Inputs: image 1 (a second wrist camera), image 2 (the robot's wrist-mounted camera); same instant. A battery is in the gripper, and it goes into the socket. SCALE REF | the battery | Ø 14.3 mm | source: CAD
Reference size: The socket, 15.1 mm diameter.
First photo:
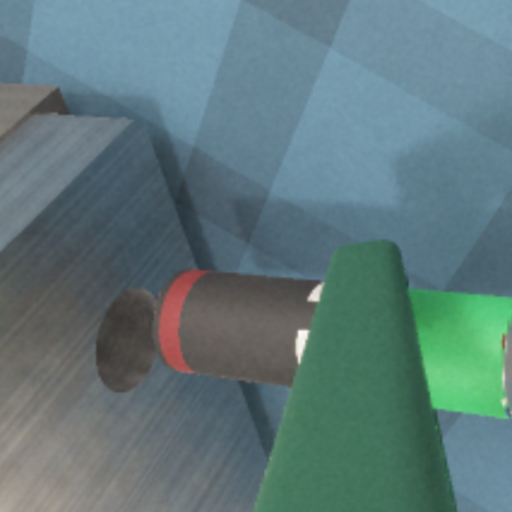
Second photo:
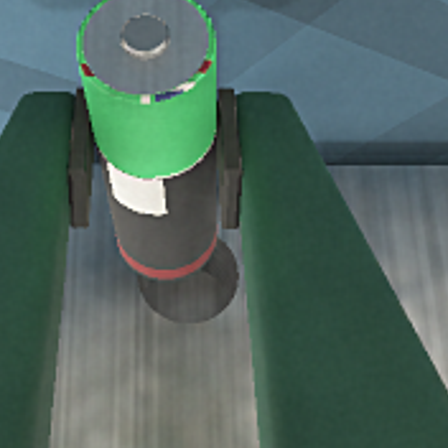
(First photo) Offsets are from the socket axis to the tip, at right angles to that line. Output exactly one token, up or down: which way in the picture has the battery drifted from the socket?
up
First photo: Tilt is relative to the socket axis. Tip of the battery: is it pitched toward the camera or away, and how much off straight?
Away, 2°
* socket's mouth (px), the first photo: [130, 339]
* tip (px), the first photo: [182, 319]
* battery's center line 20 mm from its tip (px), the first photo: [305, 333]
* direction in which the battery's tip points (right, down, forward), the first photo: [-0.90, -0.01, 0.44]
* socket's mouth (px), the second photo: [188, 274]
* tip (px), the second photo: [167, 234]
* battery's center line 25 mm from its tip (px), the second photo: [158, 154]
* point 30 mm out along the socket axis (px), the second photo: [195, 186]
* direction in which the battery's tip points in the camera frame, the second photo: [0.05, 0.53, 0.85]
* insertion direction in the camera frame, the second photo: [0.00, 0.53, 0.85]
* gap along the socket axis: 8.6 mm
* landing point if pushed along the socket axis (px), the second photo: [166, 257]
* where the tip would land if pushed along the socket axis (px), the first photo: [133, 311]
